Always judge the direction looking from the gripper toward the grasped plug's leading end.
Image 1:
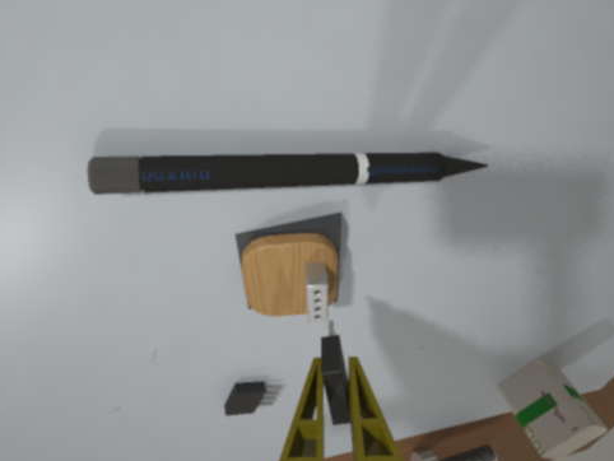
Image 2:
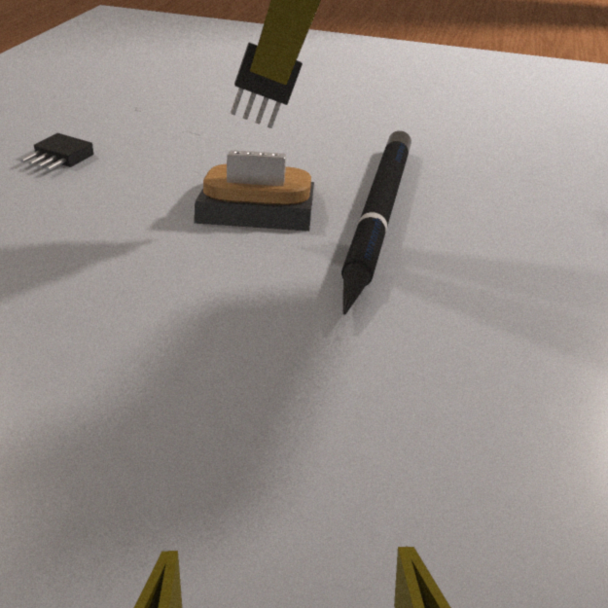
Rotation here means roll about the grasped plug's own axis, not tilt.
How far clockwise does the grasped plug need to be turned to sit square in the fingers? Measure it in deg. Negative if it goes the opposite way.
8.8
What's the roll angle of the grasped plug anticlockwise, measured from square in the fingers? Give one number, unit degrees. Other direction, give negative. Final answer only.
8.8
